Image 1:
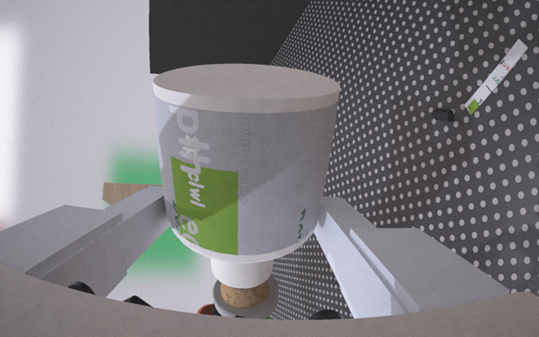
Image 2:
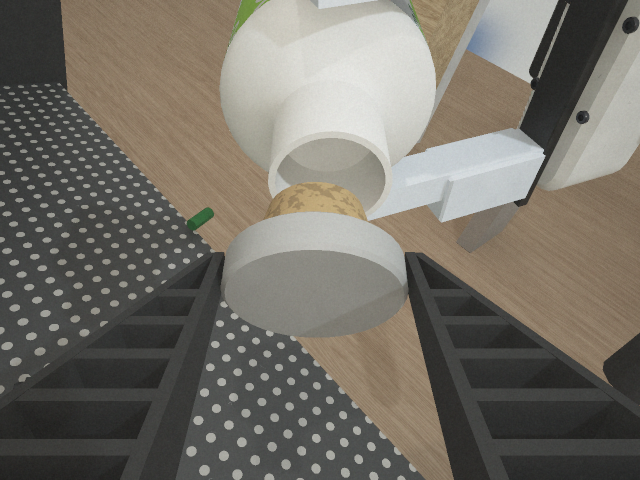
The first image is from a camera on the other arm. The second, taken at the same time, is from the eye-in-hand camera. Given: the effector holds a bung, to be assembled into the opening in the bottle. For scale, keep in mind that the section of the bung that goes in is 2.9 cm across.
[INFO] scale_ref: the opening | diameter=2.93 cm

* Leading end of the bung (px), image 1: (242, 273)
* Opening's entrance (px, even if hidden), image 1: (242, 264)
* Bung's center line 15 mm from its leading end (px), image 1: (245, 289)
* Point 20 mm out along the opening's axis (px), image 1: (242, 287)
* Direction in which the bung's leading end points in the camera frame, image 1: [-0.04, -0.88, -0.47]
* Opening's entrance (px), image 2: (330, 184)
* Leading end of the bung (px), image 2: (315, 215)
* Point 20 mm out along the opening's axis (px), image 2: (332, 240)
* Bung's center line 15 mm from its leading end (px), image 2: (314, 265)
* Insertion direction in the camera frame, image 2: [0.00, -0.75, 0.66]
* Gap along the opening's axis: 11.6 mm
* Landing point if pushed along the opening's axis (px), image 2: (315, 184)
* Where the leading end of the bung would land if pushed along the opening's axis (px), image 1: (242, 259)
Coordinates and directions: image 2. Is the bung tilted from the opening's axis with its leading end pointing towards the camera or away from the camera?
Towards
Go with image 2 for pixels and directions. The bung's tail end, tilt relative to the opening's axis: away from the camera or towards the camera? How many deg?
6° away
